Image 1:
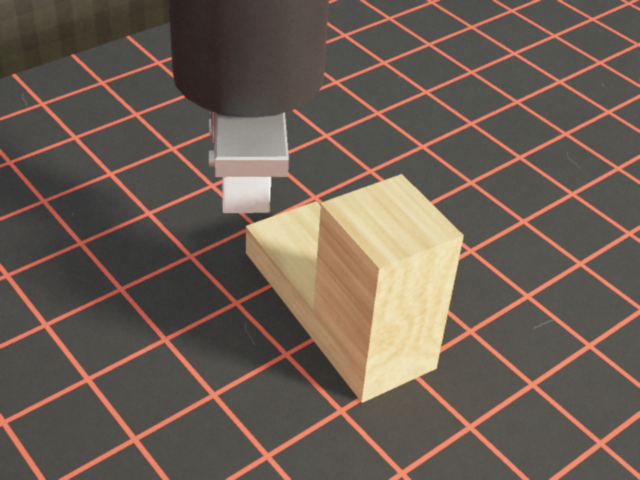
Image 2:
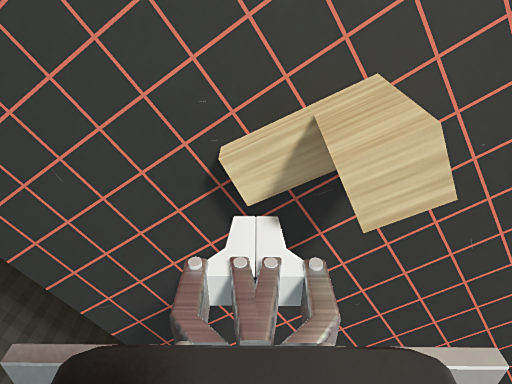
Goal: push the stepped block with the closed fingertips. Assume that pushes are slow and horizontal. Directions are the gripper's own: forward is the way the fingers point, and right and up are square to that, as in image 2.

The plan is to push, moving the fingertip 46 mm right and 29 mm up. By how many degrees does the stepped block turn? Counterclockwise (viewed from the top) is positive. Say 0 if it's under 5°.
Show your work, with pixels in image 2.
The push goes from (255, 230) to (376, 171).
In image 2, it goes mostly right.
The center of mass is at (344, 148). Projected to the push's height, it's at (348, 156).
The push's line passes below the center of mass.
Pushing right, below the center of mass, turns it counterclockwise.
Answer: 53
